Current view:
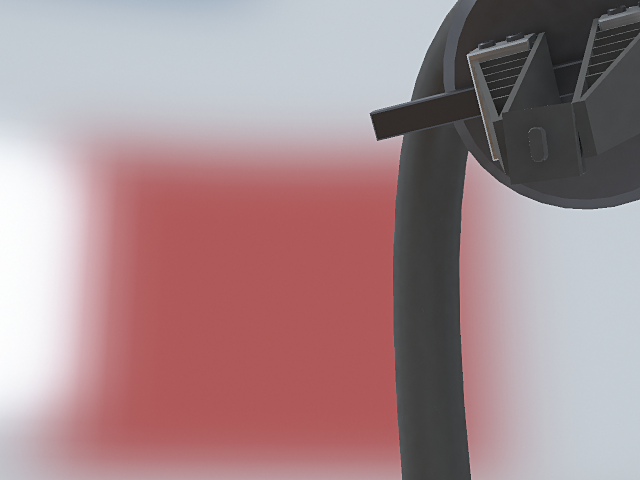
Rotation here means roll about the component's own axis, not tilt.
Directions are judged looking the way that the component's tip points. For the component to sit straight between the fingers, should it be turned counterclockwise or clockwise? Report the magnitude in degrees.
4.6 degrees clockwise
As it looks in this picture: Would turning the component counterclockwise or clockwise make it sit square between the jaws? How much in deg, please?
4.6 degrees counterclockwise
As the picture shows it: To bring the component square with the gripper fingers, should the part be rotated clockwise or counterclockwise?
Counterclockwise
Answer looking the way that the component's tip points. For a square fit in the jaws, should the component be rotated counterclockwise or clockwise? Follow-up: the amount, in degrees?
4.6 degrees clockwise
